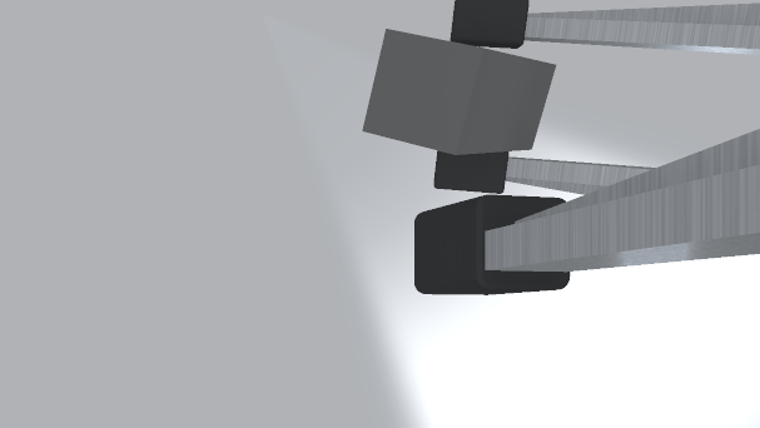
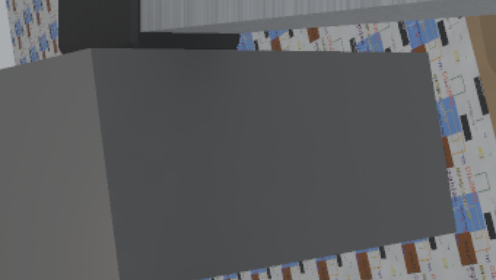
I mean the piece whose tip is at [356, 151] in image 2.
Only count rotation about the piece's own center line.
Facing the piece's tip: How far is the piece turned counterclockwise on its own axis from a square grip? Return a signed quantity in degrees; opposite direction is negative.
-9
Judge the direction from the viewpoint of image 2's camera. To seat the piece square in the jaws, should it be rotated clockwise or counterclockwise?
clockwise
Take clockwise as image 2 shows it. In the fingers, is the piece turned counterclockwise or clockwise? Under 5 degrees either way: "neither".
counterclockwise
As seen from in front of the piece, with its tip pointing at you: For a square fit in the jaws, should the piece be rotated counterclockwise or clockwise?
counterclockwise
